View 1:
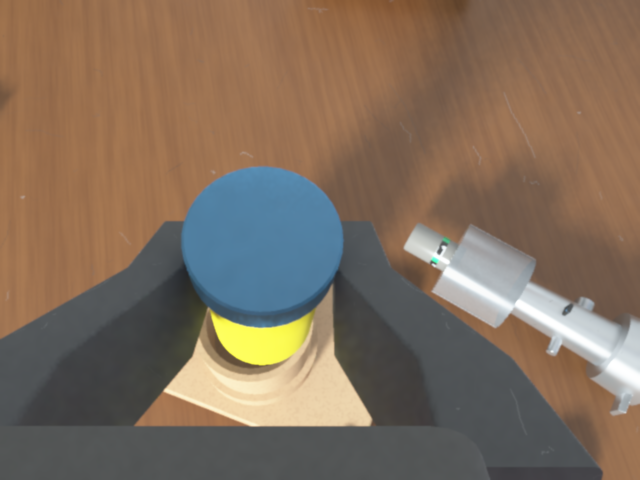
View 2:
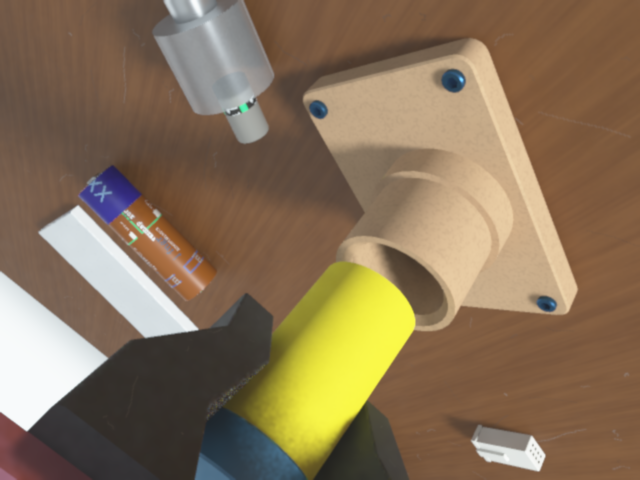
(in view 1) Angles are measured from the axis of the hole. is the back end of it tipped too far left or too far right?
right
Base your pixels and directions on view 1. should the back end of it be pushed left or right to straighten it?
left
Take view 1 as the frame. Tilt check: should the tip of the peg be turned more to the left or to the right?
right
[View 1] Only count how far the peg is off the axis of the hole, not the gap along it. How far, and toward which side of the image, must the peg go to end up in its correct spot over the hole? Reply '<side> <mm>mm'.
left 3.1mm
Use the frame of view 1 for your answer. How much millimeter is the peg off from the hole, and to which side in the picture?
3.1 mm to the right
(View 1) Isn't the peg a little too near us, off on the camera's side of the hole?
Yes
